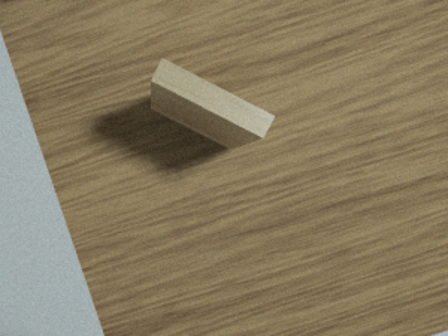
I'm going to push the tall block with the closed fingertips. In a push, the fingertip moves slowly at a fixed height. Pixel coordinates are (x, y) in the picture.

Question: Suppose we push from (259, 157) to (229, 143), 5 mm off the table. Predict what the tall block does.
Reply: It slides along with almost no turn.
